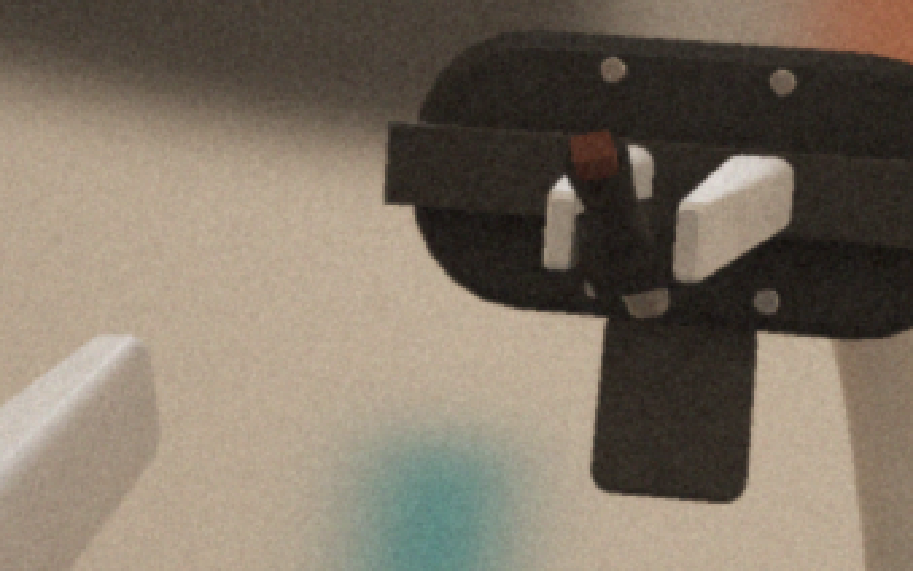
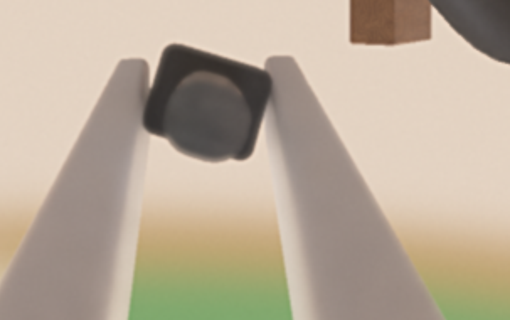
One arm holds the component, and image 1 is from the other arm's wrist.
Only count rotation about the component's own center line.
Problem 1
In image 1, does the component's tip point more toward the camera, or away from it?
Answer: toward
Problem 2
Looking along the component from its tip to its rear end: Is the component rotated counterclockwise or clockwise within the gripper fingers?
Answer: counterclockwise
